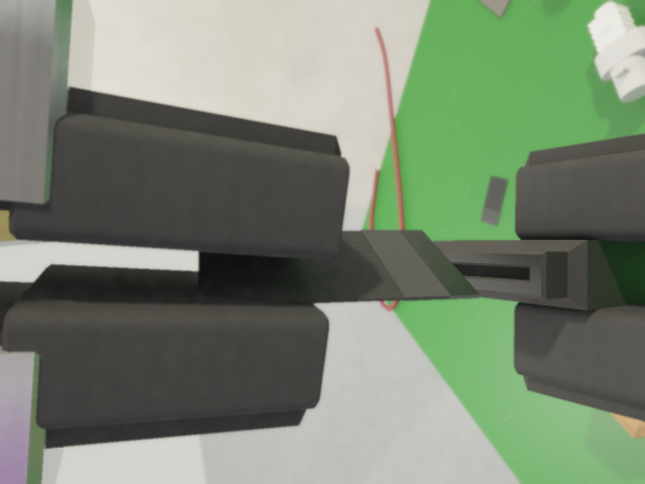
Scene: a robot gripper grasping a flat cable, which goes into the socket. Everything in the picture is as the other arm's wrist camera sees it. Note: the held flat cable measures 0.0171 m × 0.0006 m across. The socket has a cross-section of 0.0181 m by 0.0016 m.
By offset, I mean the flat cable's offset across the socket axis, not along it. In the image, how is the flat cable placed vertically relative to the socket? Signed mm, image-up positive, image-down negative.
+1 mm

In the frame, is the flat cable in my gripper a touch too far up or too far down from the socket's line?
up

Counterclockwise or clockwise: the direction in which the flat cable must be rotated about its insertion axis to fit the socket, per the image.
counterclockwise

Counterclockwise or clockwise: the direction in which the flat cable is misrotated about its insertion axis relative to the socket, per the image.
clockwise

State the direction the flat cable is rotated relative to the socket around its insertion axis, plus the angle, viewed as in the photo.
clockwise, 29°

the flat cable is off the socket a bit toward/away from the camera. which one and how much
away, 1 mm

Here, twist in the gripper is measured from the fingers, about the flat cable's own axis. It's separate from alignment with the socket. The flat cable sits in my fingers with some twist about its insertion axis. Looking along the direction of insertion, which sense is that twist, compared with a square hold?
Clockwise

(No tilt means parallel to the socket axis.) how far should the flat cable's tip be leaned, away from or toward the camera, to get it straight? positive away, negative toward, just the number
+18°

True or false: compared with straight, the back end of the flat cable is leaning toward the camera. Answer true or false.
false

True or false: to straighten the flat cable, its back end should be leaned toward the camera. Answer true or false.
true
